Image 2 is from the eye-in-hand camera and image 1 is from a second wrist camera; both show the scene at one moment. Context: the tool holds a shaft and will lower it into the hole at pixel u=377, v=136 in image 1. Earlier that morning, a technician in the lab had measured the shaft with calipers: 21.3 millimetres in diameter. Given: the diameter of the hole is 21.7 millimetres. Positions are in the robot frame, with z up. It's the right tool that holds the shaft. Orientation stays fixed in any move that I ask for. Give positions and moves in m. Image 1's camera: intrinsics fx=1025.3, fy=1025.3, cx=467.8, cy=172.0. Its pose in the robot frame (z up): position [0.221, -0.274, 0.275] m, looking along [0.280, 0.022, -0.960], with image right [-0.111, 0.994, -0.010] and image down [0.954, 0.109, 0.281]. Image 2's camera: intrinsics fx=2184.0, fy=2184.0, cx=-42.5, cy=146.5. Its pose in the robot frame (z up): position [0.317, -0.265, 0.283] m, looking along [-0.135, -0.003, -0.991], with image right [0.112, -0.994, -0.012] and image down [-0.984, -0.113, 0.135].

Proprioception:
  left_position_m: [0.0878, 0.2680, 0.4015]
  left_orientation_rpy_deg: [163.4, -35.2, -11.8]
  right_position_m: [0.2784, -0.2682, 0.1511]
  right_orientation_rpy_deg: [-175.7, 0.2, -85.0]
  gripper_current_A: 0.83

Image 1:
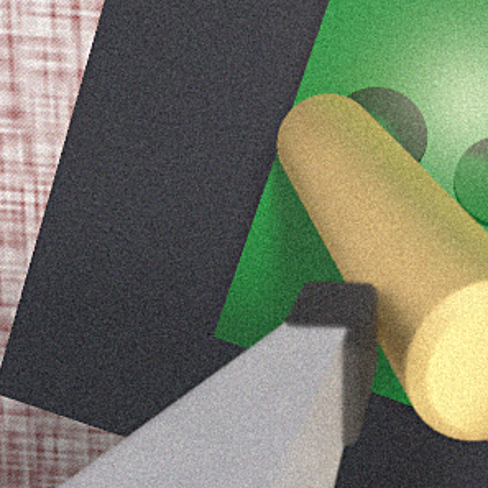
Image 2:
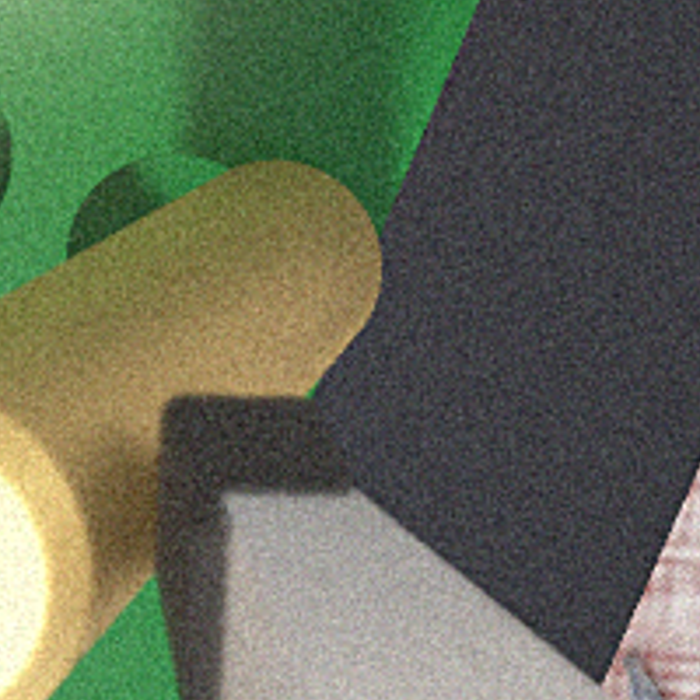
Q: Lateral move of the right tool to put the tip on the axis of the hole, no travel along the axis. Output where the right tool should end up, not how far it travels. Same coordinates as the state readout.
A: [0.2769, -0.2574, 0.1511]
